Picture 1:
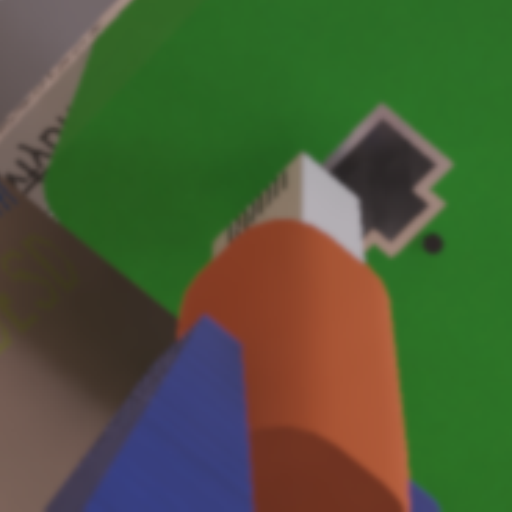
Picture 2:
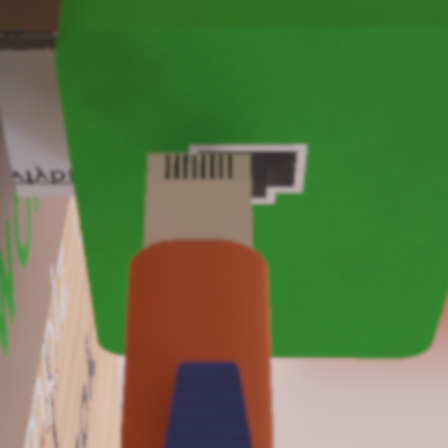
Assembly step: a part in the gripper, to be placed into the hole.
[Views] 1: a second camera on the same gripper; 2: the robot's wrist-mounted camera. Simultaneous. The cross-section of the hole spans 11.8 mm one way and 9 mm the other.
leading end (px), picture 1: [285, 219]
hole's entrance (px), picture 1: [365, 185]
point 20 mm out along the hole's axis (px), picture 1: [377, 302]
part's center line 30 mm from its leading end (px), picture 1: [283, 426]
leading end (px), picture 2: [199, 171]
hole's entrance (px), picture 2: [246, 169]
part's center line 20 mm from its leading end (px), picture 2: [197, 315]
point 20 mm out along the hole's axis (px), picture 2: [250, 307]
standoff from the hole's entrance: 4.1 mm
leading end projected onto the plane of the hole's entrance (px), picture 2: [199, 144]
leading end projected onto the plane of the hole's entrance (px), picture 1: [286, 197]
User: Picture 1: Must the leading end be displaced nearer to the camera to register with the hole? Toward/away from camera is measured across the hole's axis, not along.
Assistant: yes
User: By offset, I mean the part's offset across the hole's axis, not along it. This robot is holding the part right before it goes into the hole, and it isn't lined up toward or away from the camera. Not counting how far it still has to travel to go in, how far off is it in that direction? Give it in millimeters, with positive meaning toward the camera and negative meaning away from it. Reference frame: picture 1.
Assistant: -0.8 mm
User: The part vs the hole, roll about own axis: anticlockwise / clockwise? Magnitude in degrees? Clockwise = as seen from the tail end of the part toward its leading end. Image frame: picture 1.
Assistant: 0.0°
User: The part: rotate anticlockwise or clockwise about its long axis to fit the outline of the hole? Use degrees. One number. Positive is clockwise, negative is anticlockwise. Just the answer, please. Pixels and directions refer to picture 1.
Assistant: 0.0
